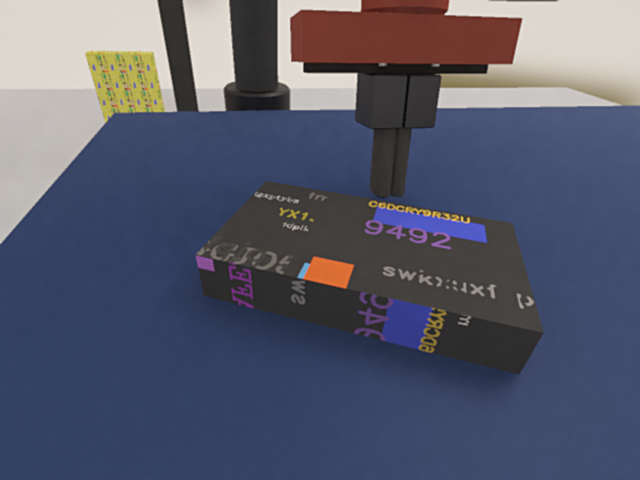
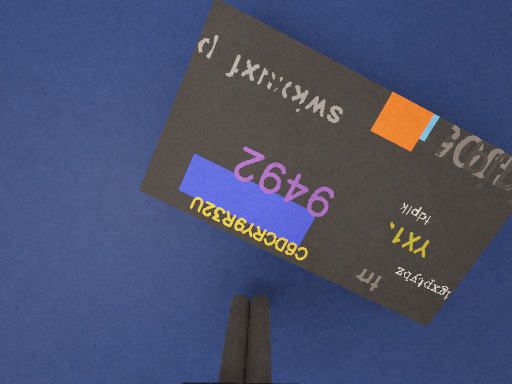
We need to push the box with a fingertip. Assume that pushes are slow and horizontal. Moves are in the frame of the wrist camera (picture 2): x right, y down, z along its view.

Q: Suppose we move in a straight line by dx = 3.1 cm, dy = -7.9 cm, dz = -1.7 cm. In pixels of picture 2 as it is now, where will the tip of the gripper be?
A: (311, 170)

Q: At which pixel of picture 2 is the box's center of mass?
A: (325, 177)

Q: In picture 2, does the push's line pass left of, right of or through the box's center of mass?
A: Left of it

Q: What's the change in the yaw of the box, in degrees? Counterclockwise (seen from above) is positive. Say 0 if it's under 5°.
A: -7
